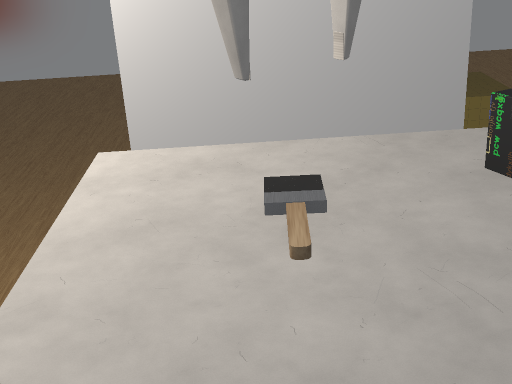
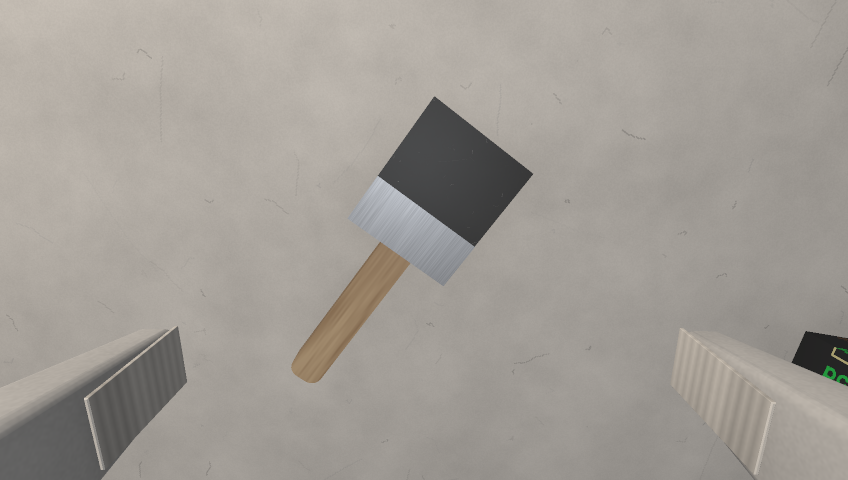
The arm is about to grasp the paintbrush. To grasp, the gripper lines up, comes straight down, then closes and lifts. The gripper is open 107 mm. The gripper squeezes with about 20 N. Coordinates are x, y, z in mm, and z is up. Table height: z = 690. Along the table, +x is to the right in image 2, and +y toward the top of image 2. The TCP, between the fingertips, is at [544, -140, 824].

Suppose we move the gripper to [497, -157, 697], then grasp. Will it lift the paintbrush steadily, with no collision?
No

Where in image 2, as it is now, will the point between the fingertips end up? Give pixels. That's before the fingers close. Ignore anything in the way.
[336, 256]

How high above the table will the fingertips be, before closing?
7 mm

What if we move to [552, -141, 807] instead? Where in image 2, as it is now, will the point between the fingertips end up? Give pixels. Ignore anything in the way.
[457, 324]

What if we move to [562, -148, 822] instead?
[505, 381]

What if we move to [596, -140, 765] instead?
[574, 267]
